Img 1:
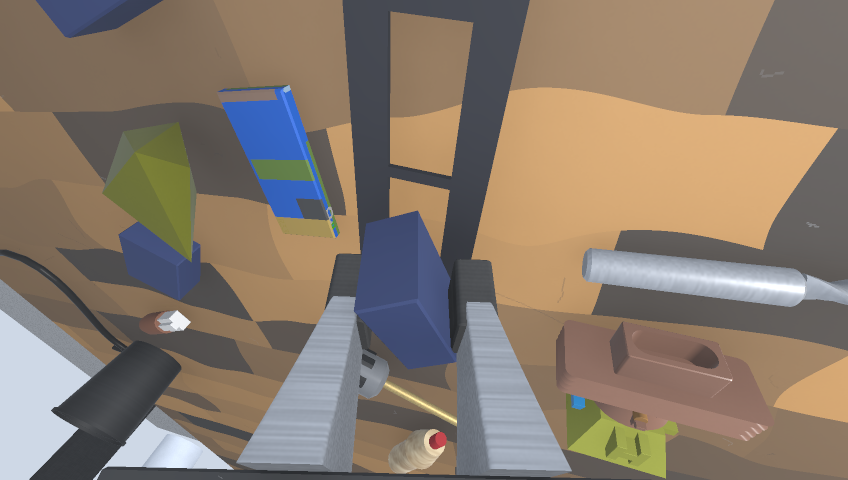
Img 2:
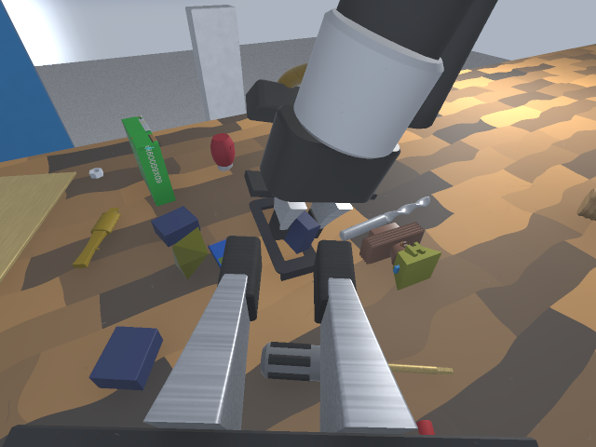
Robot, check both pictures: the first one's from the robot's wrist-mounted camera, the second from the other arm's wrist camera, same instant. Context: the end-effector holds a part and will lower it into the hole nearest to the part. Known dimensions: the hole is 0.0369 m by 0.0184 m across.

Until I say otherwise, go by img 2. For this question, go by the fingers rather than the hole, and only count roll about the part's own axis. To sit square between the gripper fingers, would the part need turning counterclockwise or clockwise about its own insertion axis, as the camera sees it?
Clockwise

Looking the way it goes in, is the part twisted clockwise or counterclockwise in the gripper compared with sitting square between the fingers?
It's twisted counterclockwise in the gripper.

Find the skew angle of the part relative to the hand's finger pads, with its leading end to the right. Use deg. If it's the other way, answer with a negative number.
-1.4

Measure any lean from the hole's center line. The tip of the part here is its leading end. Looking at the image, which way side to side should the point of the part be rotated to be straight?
Right

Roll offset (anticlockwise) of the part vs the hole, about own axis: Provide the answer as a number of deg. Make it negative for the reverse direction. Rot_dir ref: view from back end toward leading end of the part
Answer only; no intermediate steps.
21.8

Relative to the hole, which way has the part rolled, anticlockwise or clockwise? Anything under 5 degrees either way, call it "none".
Anticlockwise

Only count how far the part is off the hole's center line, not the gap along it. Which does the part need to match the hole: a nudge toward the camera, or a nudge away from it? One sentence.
It needs a nudge away from the camera.
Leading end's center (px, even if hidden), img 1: [412, 253]
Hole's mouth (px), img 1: [414, 232]
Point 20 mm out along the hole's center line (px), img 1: [393, 276]
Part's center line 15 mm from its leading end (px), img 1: [412, 295]
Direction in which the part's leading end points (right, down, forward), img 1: [-0.01, -0.74, 0.68]
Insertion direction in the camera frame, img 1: [0.27, -0.63, 0.73]
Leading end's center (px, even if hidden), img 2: [290, 238]
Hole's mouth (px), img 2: [288, 243]
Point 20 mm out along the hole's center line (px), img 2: [287, 227]
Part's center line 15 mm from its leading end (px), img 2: [296, 226]
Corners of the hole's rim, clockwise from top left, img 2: [272, 232], [290, 228], [305, 255], [284, 260]
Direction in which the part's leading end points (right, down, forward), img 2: [-0.32, 0.72, 0.62]
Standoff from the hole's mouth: 7.5 mm
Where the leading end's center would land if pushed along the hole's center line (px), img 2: [290, 244]
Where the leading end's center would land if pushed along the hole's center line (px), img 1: [419, 238]
